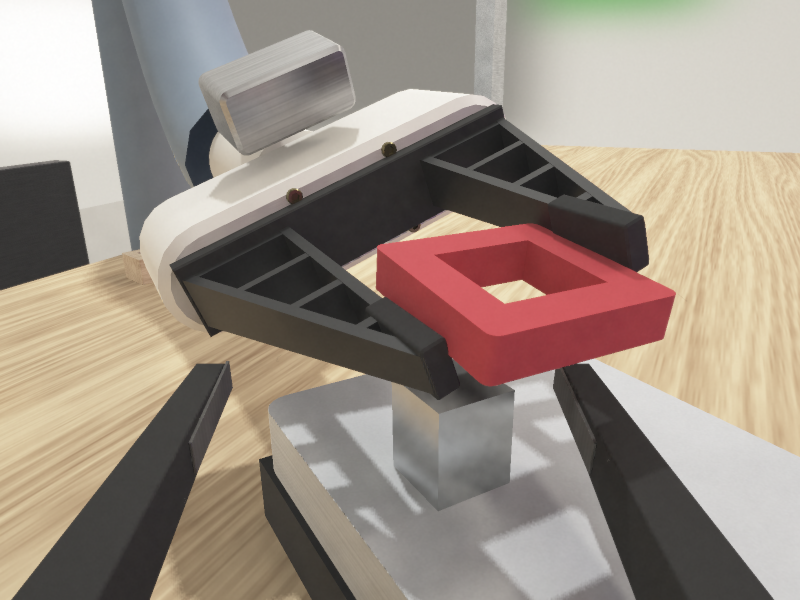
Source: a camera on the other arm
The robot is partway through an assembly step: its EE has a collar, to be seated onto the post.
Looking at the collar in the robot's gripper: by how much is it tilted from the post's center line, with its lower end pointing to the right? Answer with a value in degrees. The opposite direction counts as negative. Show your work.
Lower end at [511, 311]
10 mm back along its center line: [517, 268]
If it were straight, that would be at [513, 267]
The difference has a component of 3.7 px to the right
At about 4.86 px/mm, that's 3.7 / 4.86 = 0.8 mm
Its rear end leans asin(0.8 / 10) = 5° that way, so its lower end points to the left
=> -5
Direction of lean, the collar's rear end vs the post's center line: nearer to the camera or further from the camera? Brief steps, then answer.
If it were straight, the collar would be seen about 69° from end-on
It's seen about 64° from end-on
Its rear end leans 69 - 64 = 5° nearer to the camera, so its lower end points further from the camera
=> Nearer
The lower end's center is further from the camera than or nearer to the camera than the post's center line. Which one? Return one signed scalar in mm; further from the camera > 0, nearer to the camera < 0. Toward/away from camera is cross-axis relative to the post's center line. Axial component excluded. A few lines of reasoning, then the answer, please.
Lower end at [511, 311], post at [451, 383]
Gap along the axis ≈ 19.1 mm
Pushed straight on, it lands at [507, 390]
Its miss has a component of 4.6 px nearer to the camera
Scale that way ≈ 2.03 px/mm
Offset = 4.6 / 2.03 = 2.3 mm
=> -2.3
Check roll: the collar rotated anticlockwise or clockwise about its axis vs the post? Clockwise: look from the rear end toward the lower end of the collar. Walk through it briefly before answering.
Across its lower end, its midline runs from [420, 331] to [589, 294]
Matched to the post, that would run from [422, 332] to [587, 293]
So it's rolled about 2° clockwise
=> Clockwise
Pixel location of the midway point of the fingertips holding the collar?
[545, 304]
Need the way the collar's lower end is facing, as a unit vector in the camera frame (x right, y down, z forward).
[-0.04, 0.90, 0.44]
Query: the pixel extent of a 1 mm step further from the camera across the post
2.0
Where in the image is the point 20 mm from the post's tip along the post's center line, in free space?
[452, 302]
